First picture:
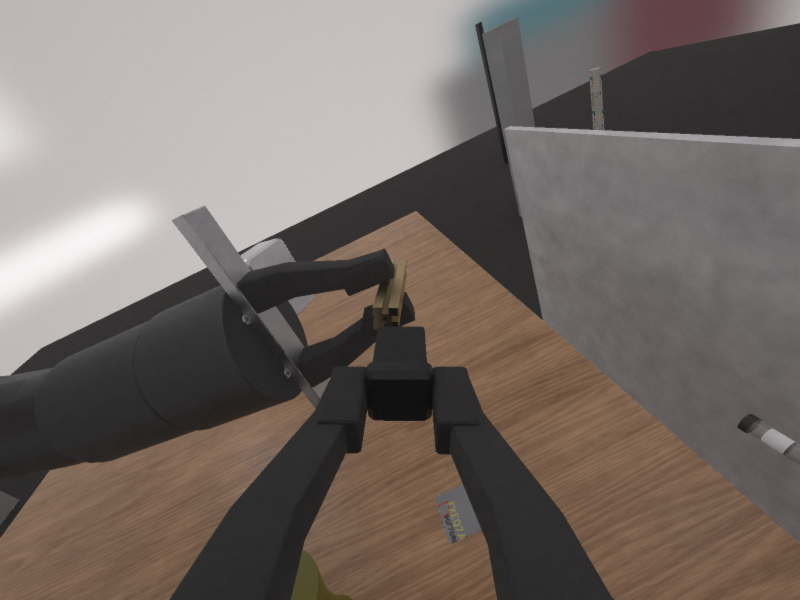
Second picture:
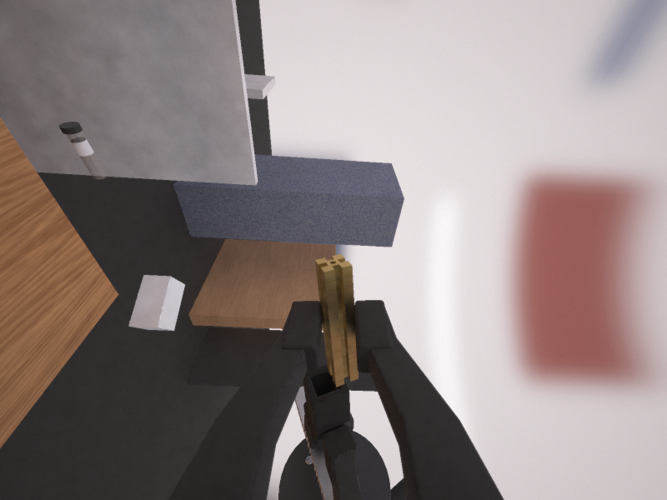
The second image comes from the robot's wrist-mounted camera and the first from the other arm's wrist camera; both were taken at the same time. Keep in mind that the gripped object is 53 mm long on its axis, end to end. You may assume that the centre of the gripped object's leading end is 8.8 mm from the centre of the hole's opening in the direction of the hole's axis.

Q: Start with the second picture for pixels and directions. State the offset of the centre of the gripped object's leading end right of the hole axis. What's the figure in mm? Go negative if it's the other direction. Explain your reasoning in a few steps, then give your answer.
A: Tip at (342, 373), hole at (324, 381)
Gap along the axis ≈ 8.8 mm
Pushed straight in, it lands at (343, 387)
Its miss has a component of 18.1 px right
Scale that way ≈ 2.26 px/mm
Offset = 18.1 / 2.26 = 8.0 mm
Answer: 8.0

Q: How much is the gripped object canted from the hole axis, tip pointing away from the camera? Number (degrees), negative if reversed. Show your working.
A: Tip at (342, 373)
50 mm back along its center line: (333, 269)
If it were straight, that would be at (337, 272)
The difference has a component of 3.7 px farther from the camera
At about 1.52 px/mm, that's 3.7 / 1.52 = 2.4 mm
Its tail end leans asin(2.4 / 50) = 3° that way, so its tip points closer to the camera
Answer: -3

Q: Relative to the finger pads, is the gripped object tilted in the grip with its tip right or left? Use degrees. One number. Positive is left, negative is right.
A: -2

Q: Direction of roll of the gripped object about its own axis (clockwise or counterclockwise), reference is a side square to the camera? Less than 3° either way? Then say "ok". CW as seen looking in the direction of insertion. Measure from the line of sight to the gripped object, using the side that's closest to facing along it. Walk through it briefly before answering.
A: Across its tip, its midline runs from (331, 377) to (353, 369)
Square to the camera, that would run from (330, 374) to (354, 372)
So it's rolled about 19° counterclockwise
Answer: counterclockwise

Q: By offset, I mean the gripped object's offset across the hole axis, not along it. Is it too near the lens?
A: Yes

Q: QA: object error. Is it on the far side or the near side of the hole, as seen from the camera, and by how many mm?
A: Near side, 4.1 mm

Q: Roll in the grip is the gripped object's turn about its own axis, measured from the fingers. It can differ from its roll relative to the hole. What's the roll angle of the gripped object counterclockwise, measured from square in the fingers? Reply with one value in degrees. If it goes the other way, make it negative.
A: 23
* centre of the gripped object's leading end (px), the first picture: (385, 318)
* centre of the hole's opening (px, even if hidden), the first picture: (401, 345)
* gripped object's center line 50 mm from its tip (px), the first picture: (396, 270)
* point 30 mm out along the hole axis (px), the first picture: (402, 307)
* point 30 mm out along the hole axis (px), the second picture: (319, 330)
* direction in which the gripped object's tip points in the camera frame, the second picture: [0.08, 0.91, 0.41]
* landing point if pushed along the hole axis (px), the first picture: (384, 331)
